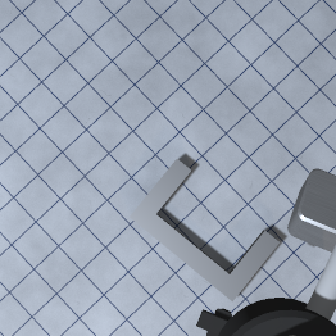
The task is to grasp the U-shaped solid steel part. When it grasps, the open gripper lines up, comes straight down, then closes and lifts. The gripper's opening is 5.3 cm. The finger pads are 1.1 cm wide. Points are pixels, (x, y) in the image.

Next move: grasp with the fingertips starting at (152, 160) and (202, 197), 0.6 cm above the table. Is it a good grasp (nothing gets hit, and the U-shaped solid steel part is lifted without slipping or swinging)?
Yes.
